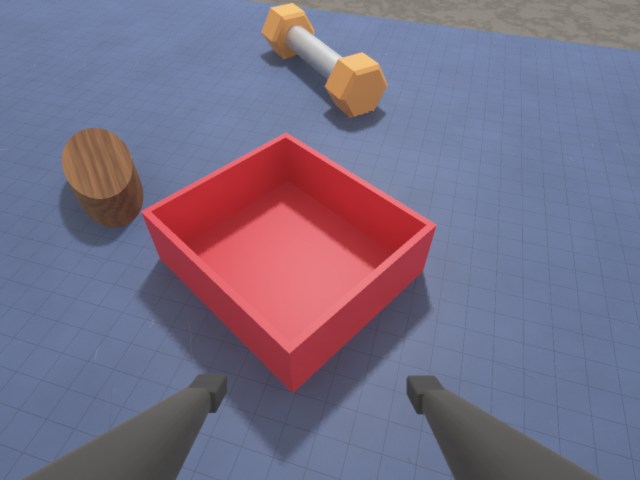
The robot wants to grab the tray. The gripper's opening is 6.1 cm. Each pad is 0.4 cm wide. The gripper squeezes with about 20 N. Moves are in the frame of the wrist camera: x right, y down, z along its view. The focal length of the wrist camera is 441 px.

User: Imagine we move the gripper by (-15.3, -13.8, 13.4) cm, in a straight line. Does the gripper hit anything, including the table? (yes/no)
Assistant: no

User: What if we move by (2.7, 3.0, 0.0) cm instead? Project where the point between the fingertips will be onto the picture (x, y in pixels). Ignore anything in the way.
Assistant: (396, 471)

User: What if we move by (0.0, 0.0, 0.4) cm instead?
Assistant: (316, 380)

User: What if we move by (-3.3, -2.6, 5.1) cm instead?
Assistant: (245, 290)

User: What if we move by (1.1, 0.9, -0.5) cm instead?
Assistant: (349, 415)

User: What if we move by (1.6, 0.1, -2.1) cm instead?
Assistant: (370, 413)

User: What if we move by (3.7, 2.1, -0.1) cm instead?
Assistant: (424, 446)

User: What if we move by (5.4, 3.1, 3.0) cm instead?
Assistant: (450, 435)
